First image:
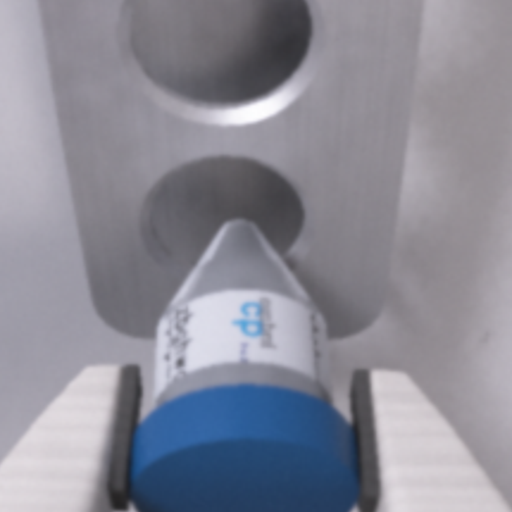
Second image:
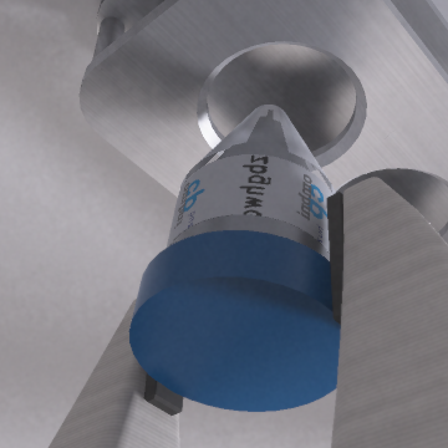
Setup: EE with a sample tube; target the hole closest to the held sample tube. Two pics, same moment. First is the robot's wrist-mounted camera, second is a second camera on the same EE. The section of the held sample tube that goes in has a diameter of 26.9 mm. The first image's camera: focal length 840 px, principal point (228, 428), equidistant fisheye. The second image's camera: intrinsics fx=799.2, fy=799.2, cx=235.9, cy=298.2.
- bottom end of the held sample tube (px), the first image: (239, 232)
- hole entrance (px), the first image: (227, 227)
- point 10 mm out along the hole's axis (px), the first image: (225, 264)
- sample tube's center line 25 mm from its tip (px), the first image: (242, 341)
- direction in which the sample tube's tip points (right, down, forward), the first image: [-0.01, -0.84, 0.54]
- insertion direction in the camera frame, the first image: [0.03, -0.79, 0.61]
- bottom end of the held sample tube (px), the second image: (269, 119)
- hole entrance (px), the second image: (281, 114)
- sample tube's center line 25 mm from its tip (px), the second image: (257, 213)
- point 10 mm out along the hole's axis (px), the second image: (281, 151)
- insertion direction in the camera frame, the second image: [0.03, -0.79, 0.61]
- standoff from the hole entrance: 0 mm
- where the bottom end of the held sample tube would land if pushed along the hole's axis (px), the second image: (269, 117)
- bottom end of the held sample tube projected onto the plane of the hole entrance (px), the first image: (239, 231)

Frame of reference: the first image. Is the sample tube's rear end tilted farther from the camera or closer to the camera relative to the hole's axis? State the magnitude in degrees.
4° farther

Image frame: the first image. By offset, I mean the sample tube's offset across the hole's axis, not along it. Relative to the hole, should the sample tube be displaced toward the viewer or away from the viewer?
Toward the viewer

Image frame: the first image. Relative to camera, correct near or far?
Near

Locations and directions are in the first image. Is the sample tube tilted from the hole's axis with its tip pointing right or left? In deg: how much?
2° left

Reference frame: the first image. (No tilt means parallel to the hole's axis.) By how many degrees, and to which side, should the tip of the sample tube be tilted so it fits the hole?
2° to the right

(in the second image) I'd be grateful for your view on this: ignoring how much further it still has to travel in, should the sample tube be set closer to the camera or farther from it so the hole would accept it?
closer
